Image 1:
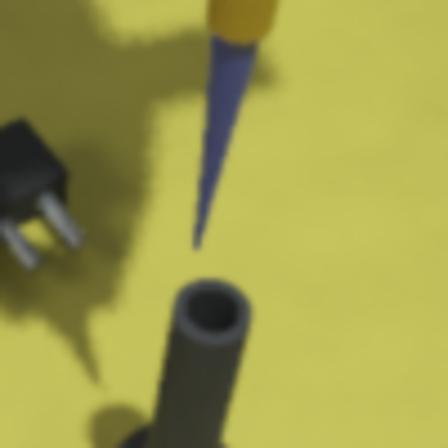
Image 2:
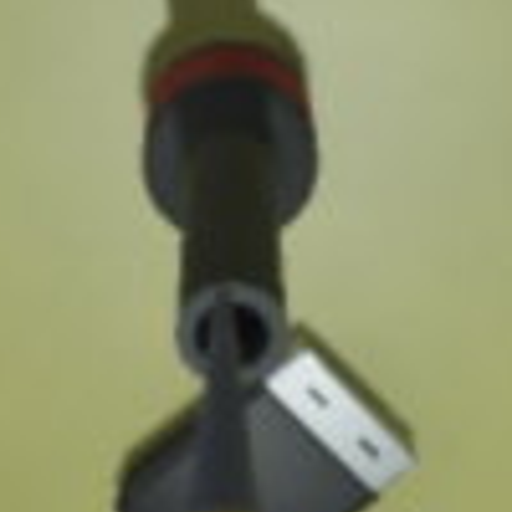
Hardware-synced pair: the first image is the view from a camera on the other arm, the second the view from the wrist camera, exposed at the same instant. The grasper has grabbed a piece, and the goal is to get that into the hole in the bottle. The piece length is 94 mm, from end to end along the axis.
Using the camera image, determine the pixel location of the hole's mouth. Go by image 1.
(212, 310)
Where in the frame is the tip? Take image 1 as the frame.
(195, 248)
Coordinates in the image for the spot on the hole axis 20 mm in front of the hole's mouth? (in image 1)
(228, 238)
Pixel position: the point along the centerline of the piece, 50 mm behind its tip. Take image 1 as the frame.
(235, 39)
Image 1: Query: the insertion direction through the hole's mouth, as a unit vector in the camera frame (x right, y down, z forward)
[-0.02, 0.63, 0.78]
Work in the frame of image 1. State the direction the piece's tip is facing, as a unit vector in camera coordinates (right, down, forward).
[-0.02, 0.63, 0.78]
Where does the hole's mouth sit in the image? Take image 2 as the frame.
(232, 336)
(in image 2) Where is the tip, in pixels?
(223, 291)
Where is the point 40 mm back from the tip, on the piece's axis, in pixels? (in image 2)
(223, 472)
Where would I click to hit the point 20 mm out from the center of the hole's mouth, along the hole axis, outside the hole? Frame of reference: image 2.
(233, 417)
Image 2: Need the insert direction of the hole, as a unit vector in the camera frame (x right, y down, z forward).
[0.02, -0.42, 0.91]
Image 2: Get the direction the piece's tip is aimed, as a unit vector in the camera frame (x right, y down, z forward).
[0.02, -0.42, 0.91]
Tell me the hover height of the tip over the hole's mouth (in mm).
6 mm
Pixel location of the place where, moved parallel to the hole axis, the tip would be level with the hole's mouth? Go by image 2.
(223, 269)
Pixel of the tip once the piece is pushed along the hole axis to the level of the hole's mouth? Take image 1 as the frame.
(191, 269)
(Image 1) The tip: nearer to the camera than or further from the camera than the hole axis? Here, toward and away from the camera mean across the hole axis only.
Further
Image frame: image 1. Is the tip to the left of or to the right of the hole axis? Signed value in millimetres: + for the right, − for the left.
-5
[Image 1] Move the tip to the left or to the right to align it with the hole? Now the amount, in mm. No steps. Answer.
Right, 5 mm
